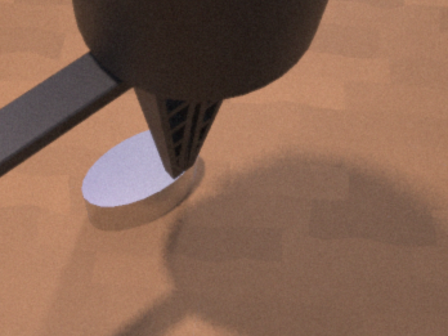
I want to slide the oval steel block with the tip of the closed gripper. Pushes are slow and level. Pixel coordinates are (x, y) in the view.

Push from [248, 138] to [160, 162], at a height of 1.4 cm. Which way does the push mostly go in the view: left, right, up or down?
left

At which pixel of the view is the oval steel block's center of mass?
[142, 179]

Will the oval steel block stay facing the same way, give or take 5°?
No
